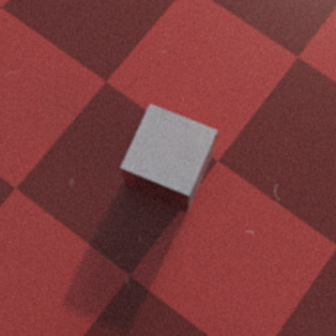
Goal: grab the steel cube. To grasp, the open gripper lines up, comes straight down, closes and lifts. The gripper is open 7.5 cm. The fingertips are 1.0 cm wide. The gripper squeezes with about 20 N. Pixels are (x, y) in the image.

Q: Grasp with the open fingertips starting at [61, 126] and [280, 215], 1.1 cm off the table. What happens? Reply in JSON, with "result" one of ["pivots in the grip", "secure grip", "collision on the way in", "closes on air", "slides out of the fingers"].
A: {"result": "secure grip"}
